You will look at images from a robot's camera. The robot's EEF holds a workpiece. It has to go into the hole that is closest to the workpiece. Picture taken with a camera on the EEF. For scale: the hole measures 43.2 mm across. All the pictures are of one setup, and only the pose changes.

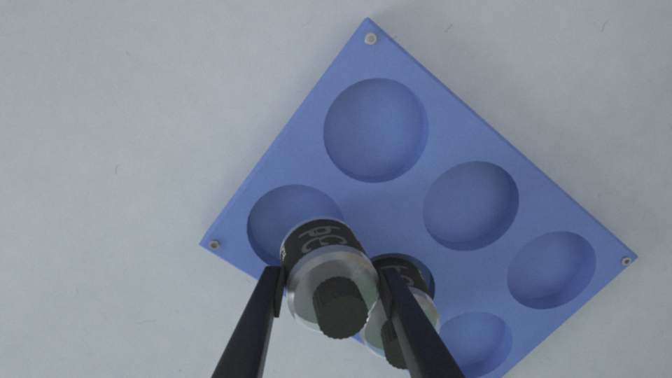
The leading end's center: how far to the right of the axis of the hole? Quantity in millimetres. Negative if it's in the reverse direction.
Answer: 10.3
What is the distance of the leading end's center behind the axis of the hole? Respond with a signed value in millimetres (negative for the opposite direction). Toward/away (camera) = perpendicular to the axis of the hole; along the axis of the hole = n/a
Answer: 7.1
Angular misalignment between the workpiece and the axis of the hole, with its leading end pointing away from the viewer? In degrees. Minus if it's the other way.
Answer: 1.4
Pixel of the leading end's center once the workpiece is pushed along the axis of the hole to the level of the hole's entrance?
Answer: (318, 246)
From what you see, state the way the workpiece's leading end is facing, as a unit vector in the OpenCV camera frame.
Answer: [-0.23, -0.33, 0.92]
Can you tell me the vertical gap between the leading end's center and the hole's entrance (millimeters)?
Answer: 3.7

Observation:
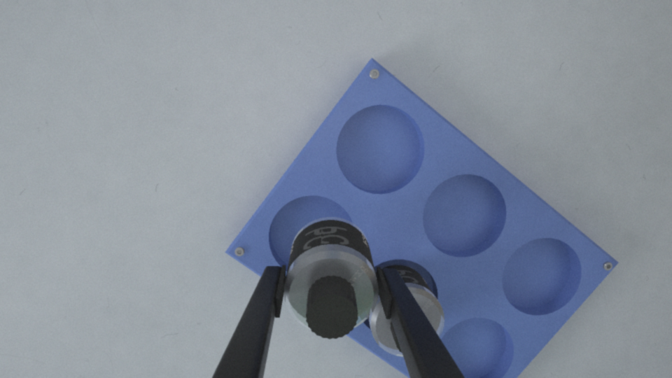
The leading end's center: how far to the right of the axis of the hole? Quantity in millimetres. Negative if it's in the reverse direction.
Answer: 8.3
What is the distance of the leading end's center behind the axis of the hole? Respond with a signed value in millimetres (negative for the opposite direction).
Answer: -0.6
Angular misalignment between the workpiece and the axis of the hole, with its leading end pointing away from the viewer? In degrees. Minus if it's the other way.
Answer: -7.9
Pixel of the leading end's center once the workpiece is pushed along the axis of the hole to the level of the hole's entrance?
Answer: (328, 236)
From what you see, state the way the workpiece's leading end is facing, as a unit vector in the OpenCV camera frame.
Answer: [-0.04, -0.31, 0.95]
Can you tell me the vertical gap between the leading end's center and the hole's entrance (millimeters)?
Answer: 23.0

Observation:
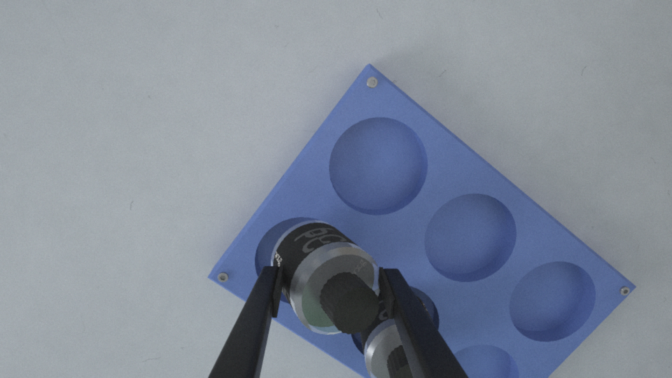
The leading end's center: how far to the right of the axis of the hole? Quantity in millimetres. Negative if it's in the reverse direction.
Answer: 2.1
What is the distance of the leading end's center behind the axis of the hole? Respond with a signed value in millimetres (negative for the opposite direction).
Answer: -5.7
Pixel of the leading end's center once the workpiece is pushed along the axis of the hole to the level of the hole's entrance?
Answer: (308, 251)
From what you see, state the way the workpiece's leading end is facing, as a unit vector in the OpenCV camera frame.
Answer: [-0.41, -0.23, 0.88]
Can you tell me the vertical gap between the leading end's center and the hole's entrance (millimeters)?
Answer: 5.9

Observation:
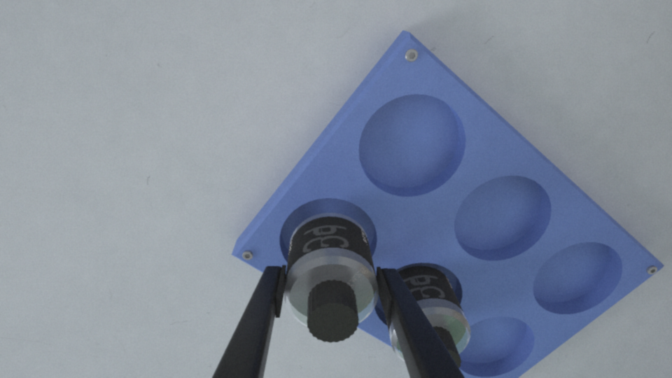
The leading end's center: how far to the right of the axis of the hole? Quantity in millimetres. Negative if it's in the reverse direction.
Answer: 0.2
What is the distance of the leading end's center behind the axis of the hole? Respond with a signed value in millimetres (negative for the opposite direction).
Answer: 0.5
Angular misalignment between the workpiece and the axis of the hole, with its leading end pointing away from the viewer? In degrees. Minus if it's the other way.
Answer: 0.2
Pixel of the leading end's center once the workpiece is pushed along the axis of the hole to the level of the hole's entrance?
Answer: (329, 242)
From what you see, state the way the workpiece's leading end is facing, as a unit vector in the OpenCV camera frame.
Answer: [-0.06, -0.42, 0.91]
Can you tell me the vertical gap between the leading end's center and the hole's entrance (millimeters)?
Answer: 1.8

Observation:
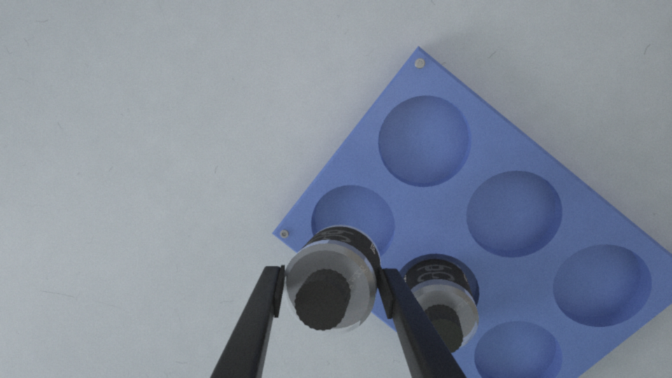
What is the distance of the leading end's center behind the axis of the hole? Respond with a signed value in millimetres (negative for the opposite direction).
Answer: 6.4
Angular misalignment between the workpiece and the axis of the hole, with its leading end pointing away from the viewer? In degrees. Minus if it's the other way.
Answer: 6.2
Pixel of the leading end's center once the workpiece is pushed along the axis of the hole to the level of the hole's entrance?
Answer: (351, 238)
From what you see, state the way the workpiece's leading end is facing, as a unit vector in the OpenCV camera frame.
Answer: [0.16, -0.12, 0.98]
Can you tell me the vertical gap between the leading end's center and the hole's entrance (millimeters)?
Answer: 29.6

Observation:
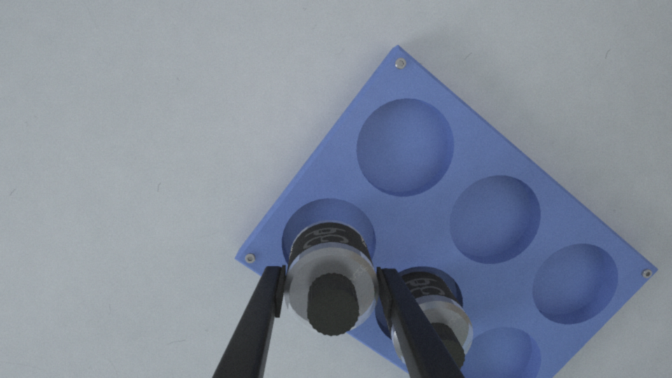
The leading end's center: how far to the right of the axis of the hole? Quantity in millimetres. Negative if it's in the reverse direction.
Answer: -0.3
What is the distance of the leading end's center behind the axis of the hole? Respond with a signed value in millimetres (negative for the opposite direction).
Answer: 2.8
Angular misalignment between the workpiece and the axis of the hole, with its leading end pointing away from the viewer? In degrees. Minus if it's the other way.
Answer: 0.0
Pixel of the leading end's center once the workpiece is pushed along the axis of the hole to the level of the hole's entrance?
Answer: (328, 249)
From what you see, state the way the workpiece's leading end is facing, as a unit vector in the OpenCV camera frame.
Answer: [-0.06, -0.23, 0.97]
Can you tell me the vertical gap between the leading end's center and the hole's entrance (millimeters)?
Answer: 7.0

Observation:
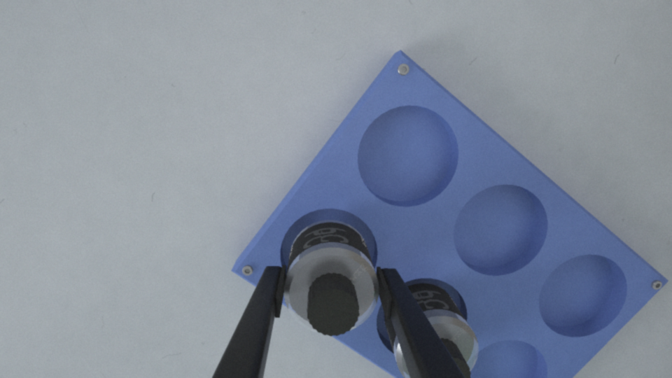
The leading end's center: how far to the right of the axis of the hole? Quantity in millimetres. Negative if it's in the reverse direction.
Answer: 0.0
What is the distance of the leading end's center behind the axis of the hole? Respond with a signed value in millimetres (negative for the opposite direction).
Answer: 0.0
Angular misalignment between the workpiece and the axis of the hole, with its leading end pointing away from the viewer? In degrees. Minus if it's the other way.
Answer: 0.0
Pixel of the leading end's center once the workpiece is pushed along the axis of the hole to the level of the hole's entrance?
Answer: (329, 255)
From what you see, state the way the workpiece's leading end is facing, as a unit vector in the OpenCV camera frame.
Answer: [-0.06, -0.23, 0.97]
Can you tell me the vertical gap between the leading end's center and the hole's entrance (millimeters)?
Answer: 0.2

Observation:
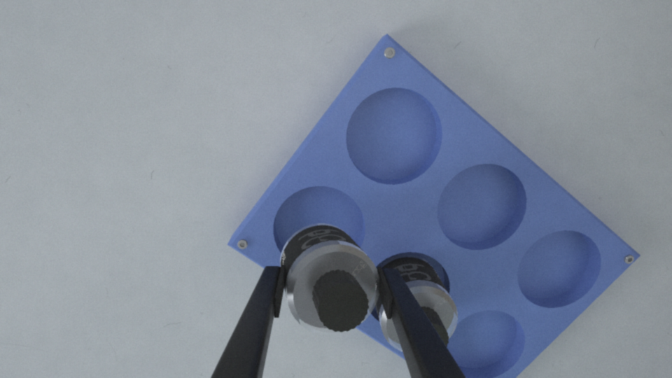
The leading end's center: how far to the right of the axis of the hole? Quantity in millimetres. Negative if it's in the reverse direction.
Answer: -0.6
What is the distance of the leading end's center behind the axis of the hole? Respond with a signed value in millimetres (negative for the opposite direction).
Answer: 8.5
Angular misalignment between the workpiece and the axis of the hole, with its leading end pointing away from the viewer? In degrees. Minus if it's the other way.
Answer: 6.8
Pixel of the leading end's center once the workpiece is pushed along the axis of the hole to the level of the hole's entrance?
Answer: (318, 247)
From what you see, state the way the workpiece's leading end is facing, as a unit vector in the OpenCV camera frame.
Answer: [-0.23, -0.16, 0.96]
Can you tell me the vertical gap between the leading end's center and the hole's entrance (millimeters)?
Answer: 13.9
